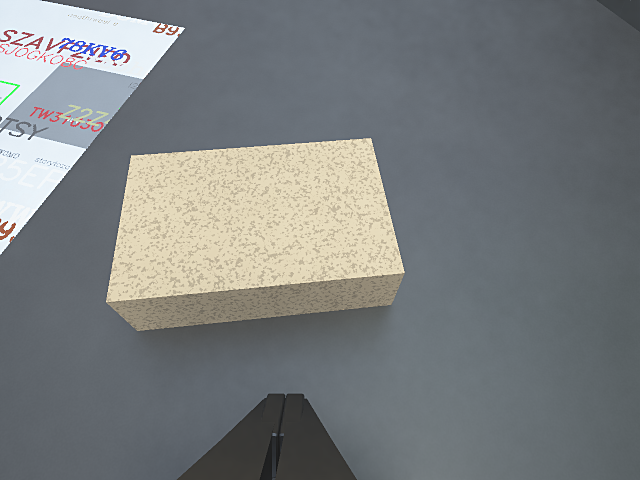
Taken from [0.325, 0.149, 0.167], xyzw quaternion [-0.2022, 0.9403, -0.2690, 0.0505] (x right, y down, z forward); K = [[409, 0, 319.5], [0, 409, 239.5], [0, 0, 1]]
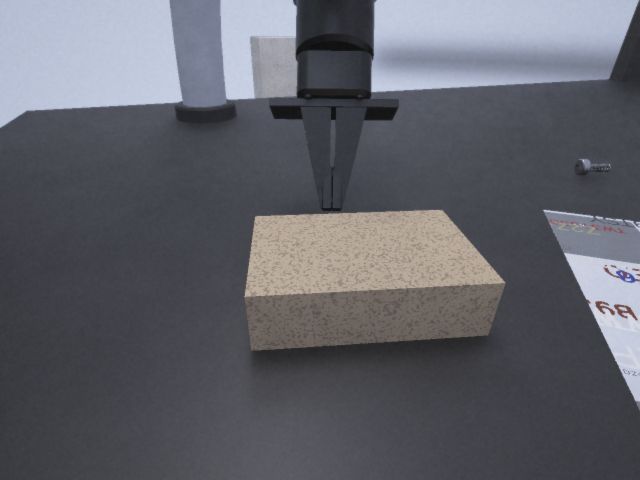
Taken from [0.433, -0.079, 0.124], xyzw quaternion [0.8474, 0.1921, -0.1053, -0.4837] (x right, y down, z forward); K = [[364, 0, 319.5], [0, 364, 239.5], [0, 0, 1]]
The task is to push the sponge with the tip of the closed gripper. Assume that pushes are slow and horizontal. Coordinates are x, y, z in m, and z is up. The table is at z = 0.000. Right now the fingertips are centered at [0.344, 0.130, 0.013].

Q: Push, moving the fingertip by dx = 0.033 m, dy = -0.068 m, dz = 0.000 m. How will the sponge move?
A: It slides, and turns counterclockwise by about 15° (seen from above).

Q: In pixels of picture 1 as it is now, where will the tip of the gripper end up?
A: [286, 230]

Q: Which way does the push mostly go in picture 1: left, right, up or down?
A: up

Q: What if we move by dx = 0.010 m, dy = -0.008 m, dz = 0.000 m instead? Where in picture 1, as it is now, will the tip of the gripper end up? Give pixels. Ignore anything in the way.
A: [269, 377]
